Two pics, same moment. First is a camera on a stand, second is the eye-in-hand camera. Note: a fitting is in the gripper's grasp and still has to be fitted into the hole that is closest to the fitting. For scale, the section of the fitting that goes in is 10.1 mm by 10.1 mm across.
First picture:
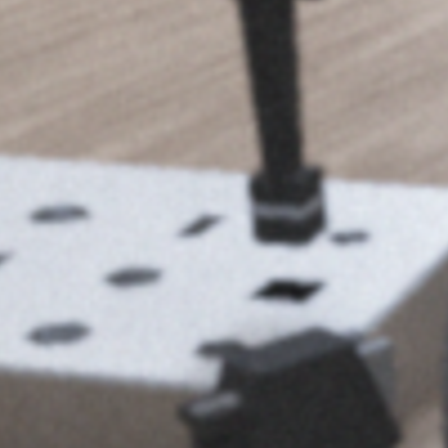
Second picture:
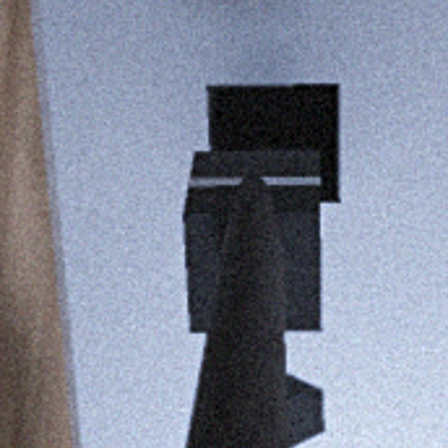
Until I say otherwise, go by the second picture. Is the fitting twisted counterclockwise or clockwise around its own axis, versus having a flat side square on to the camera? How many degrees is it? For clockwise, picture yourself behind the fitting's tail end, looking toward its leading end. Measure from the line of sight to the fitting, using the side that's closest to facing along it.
Counterclockwise, 5°
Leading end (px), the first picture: (291, 237)
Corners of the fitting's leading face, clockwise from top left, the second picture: (197, 151), (316, 149), (318, 254), (203, 256)
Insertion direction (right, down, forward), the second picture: [-0.02, -0.39, 0.92]

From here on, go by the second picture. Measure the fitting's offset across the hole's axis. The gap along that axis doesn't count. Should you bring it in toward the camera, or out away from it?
In toward the camera
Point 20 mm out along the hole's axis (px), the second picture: (268, 253)
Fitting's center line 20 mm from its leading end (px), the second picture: (249, 332)
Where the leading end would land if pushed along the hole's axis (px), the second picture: (262, 157)
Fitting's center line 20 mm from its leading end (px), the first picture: (279, 123)

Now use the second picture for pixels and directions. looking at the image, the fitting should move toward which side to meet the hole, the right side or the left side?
the right side

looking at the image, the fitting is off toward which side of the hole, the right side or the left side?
the left side
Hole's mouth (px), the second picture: (274, 145)
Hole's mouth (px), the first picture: (288, 290)
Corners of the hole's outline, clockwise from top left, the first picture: (244, 299), (271, 276), (331, 281), (305, 304)
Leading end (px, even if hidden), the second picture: (258, 204)
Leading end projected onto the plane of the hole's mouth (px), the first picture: (296, 288)
